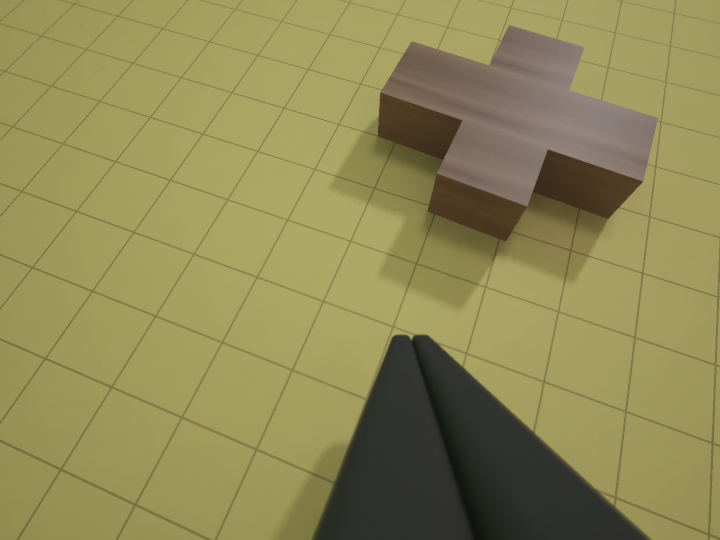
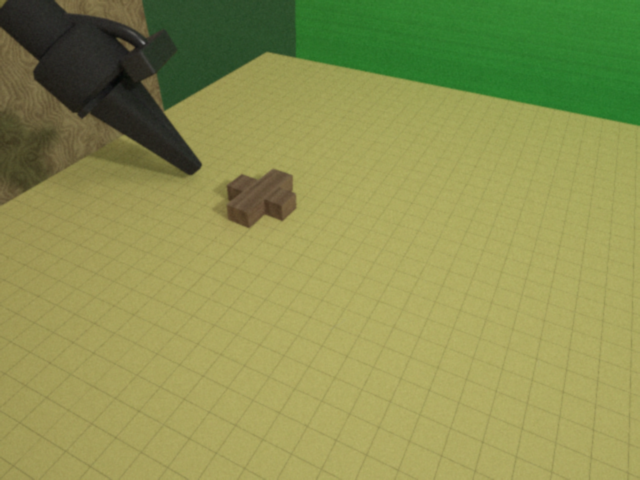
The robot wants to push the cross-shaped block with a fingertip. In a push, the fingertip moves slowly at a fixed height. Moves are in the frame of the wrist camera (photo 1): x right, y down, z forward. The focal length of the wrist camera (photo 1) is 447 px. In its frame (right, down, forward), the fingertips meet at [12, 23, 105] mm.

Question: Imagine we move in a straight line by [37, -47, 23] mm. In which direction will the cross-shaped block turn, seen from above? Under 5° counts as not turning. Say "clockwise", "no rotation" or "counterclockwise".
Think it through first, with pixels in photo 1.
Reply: The push goes from [409, 367] to [530, 184].
In photo 1, it goes mostly up.
The center of mass is at [507, 127]. Projected to the push's height, it's at [510, 119].
The push's line passes right of the center of mass.
Pushing up, right of the center of mass, turns it counterclockwise.
Answer: counterclockwise

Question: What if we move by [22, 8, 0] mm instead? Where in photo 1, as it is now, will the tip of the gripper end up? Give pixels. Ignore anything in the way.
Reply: [501, 402]

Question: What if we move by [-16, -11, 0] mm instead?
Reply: [339, 320]
